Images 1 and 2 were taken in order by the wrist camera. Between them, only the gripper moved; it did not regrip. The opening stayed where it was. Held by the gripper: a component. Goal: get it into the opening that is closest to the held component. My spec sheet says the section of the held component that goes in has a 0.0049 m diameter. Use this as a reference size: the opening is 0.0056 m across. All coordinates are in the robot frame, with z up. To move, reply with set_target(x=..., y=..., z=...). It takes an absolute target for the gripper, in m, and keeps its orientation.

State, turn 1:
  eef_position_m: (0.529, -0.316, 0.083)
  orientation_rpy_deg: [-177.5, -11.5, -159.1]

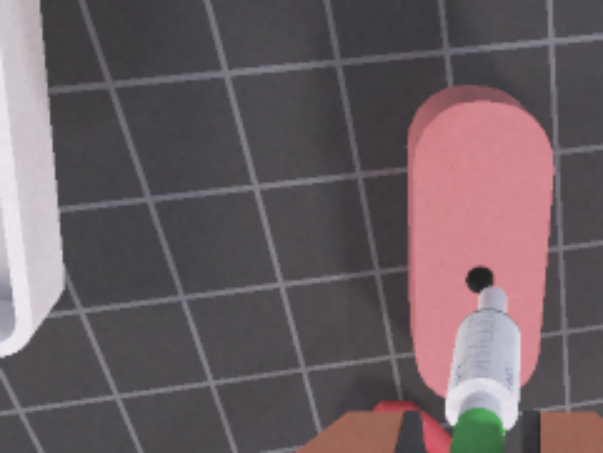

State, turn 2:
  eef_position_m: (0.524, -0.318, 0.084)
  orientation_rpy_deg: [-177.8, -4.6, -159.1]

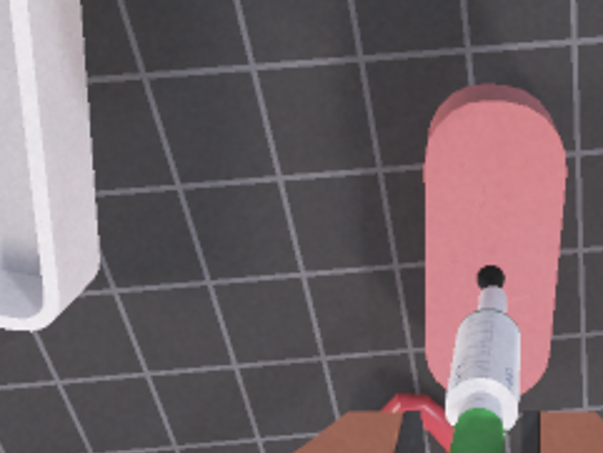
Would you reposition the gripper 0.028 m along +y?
set_target(x=0.524, y=-0.290, z=0.084)
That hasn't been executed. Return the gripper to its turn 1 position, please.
set_target(x=0.529, y=-0.316, z=0.083)
